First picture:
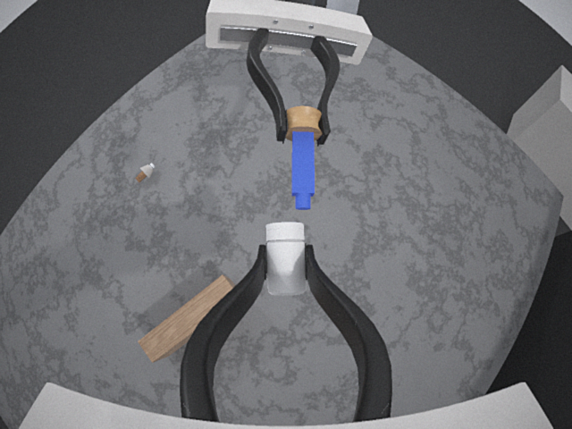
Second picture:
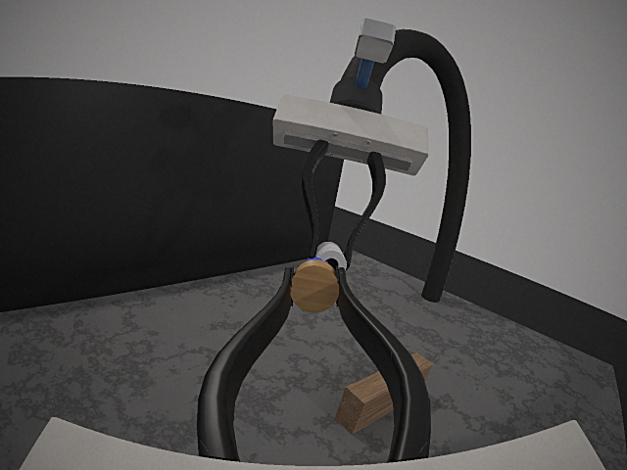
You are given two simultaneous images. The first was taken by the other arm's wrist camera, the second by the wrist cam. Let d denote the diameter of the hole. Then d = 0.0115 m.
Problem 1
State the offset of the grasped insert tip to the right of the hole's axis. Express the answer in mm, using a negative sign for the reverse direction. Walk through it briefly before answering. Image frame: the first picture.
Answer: Tip at (303, 208), hole at (284, 224)
Gap along the axis ≈ 9.7 mm
Pushed straight in, it lands at (303, 223)
Its miss has a component of 18.8 px to the right
Scale that way ≈ 1.55 px/mm
Offset = 18.8 / 1.55 = 12.1 mm
Answer: +12.1

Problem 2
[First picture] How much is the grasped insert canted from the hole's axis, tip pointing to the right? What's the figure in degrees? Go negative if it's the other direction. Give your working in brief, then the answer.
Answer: Tip at (303, 208)
50 mm back along its center line: (302, 137)
If it were straight, that would be at (299, 137)
The difference has a component of 3.1 px to the right
At about 1.45 px/mm, that's 3.1 / 1.45 = 2.1 mm
Its back end leans asin(2.1 / 50) = 2° that way, so its tip points to the left
Answer: -2

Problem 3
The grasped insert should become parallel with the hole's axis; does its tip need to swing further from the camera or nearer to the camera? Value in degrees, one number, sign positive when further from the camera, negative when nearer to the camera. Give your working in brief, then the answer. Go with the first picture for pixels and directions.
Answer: Tip at (303, 208)
50 mm back along its center line: (302, 137)
If it were straight, that would be at (299, 137)
The difference has a component of 0.0 px nearer to the camera
At about 0.58 px/mm, that's 0.0 / 0.58 = 0.0 mm
Its back end leans asin(0.0 / 50) = 0° that way
Answer: 0

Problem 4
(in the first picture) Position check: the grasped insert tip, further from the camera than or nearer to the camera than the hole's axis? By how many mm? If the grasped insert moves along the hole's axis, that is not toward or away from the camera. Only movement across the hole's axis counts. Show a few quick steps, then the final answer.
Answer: The first picture: tip at (303, 208), hole at (284, 224)
The second picture: tip at (316, 263), hole at (331, 265)
Let g be the gap along the axis, d the offset away from the first picture's camera, and s the offset to the right in the first picture
s ≈ 12.1 mm
In the first picture it looks 9.8 mm out along the axis: 0.99 g - 0.12 d = 9.8
In the second picture it looks -4.3 mm out along the axis: 0.24 g + 0.84 d - 0.5 s = -4.3
Solving: g = 9.8 mm, d = -0.7 mm
Answer: 0.7 mm nearer
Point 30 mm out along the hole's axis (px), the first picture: (283, 179)
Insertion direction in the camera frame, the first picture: [0.03, 0.99, -0.16]
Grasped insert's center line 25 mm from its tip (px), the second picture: (316, 271)
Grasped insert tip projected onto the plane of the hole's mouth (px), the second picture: (316, 260)
